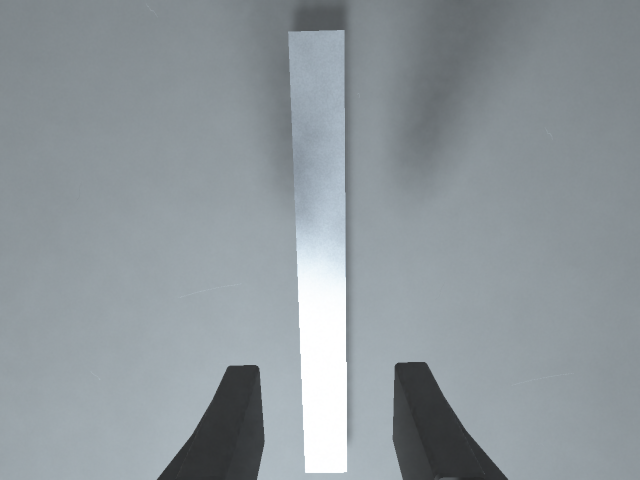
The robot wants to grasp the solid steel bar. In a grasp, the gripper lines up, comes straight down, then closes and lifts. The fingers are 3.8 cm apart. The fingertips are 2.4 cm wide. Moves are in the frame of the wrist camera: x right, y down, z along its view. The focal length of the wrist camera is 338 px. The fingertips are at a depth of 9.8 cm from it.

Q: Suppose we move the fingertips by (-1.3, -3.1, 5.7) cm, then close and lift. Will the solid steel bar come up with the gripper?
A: No.

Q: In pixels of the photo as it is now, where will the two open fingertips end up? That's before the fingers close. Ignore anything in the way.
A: (254, 278) and (337, 276)

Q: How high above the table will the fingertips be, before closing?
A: 0.6 cm

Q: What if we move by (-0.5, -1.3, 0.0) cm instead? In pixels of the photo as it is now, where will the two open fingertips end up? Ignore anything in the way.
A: (246, 359) and (376, 357)

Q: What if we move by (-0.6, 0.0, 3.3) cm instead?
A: (261, 363) and (359, 362)

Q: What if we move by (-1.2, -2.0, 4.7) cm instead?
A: (253, 304) and (342, 303)

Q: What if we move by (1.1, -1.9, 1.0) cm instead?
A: (301, 331) and (420, 329)

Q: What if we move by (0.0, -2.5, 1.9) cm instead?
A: (271, 307) and (381, 304)

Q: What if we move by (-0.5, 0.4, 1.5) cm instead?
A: (256, 395) and (370, 393)

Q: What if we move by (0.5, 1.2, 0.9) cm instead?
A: (282, 428) and (402, 426)

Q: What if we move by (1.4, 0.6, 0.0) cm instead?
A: (309, 424) and (440, 422)
